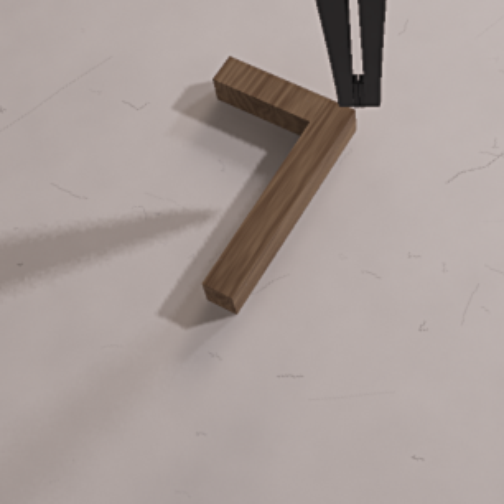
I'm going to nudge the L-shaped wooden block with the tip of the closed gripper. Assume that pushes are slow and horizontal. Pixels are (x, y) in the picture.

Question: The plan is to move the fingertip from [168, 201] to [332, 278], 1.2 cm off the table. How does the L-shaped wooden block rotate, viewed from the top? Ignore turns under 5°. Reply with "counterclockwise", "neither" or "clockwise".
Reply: counterclockwise
